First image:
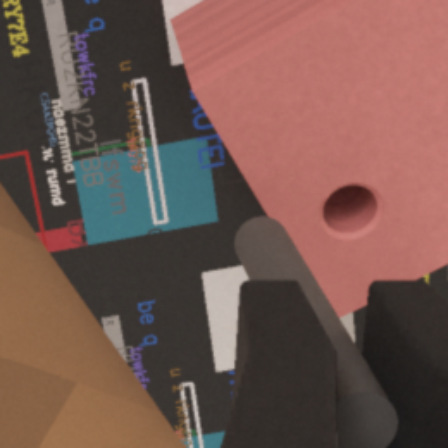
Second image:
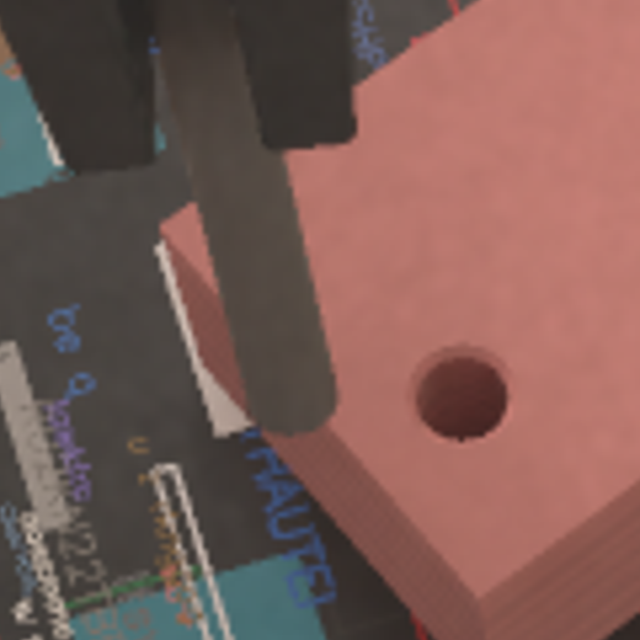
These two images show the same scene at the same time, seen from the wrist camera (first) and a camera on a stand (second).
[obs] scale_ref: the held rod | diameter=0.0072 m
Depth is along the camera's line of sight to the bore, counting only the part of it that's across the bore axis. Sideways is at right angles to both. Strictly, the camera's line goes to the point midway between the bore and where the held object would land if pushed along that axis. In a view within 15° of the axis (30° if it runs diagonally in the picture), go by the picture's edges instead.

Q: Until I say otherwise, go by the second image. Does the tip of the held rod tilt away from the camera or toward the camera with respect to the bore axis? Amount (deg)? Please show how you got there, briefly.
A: Tip at [293, 399]
30 mm back along its center line: [232, 145]
If it were straight, that would be at [245, 215]
The difference has a component of 75.9 px away from the camera
At about 12.45 px/mm, that's 75.9 / 12.45 = 6.1 mm
Its back end leans asin(6.1 / 30) = 12° that way, so its tip points toward the camera
Answer: Toward, 12°
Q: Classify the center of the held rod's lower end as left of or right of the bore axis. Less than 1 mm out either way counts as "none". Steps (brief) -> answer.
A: Tip at [293, 399], bore at [461, 395]
Gap along the axis ≈ 5.5 mm
Pushed straight in, it lands at [301, 429]
Its miss has a component of 163.7 px left
Scale that way ≈ 12.54 px/mm
Offset = 163.7 / 12.54 = 13.1 mm
Answer: Left
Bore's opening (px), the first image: [351, 211]
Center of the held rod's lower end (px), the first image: [261, 242]
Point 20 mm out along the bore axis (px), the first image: [385, 288]
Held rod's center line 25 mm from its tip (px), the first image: [296, 306]
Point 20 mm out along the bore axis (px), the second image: [440, 278]
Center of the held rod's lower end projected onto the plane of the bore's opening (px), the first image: [254, 222]
